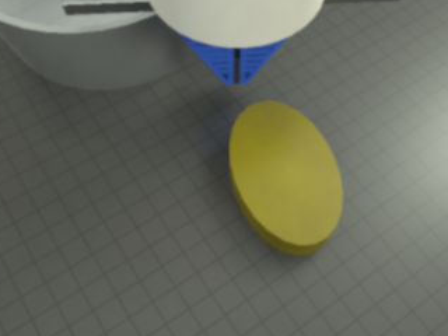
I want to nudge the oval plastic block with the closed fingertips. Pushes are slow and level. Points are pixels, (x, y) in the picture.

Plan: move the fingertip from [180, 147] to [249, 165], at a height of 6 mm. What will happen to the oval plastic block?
It slides along with almost no turn.
